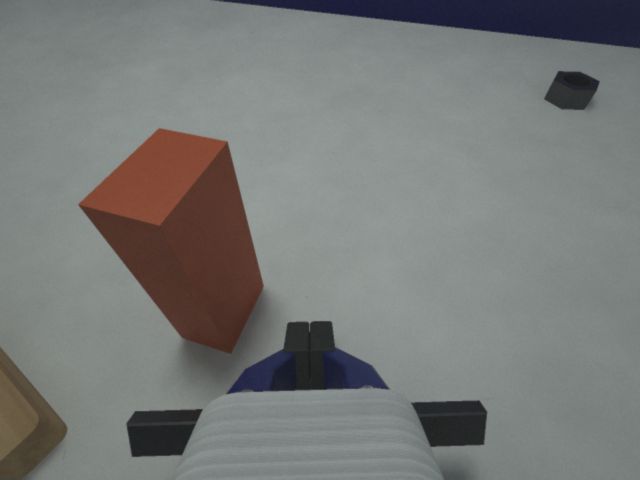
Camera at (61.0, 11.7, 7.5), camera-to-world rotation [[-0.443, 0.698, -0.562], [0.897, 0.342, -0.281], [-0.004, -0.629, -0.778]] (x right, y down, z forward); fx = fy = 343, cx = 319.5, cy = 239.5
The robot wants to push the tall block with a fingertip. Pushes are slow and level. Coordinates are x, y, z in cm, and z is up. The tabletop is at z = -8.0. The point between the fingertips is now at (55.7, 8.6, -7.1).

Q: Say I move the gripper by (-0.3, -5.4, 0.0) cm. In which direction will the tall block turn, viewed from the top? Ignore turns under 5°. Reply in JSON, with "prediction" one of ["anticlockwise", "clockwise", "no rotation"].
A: {"prediction": "anticlockwise"}

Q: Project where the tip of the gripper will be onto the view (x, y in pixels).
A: (216, 289)
